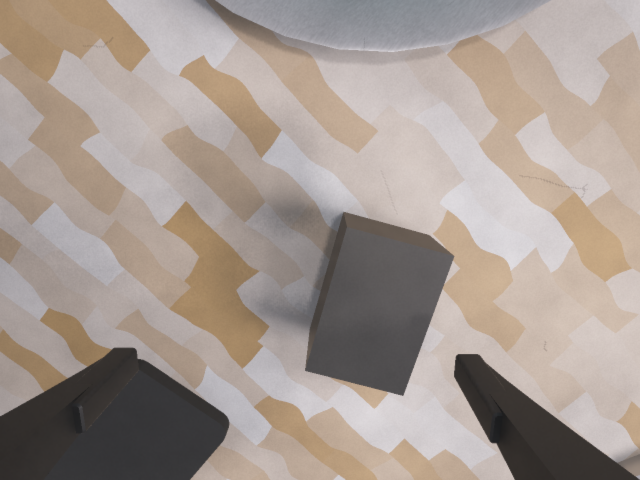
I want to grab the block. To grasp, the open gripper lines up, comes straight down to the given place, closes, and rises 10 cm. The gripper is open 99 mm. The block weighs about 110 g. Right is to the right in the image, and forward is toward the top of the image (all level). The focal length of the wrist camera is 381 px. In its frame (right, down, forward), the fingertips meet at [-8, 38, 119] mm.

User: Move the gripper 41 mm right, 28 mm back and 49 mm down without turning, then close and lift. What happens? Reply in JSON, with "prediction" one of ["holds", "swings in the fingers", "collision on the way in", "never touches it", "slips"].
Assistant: {"prediction": "holds"}

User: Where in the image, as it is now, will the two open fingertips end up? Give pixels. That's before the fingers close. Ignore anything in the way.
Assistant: [286, 358] and [506, 362]
